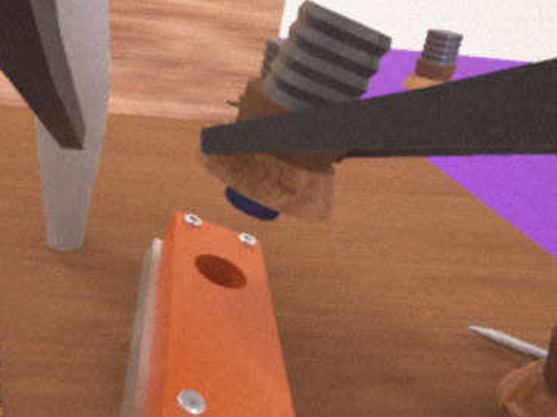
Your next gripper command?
Tilt the gripped component's back end 2.1° towards the camera, pivoting on its leading end. Move the gripped component 1 mm right and 4 mm away from the camera. Then push it straight in.
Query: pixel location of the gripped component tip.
(250,205)
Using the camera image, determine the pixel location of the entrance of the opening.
(220,271)
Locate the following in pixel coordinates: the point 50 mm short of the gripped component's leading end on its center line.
(341,30)
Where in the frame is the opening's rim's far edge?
(226,259)
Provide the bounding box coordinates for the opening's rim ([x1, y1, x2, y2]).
[194, 254, 246, 289]
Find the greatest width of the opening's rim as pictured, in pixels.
57 px
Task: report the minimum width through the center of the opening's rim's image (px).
27 px
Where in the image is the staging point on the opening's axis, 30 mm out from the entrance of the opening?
(263,183)
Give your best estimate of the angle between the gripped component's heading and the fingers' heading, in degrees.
57.3°
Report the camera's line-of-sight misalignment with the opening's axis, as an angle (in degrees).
61.7°
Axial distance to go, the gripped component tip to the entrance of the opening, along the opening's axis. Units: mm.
24 mm
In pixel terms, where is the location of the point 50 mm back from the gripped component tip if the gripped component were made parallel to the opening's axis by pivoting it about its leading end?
(336,29)
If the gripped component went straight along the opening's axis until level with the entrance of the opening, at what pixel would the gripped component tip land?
(216,275)
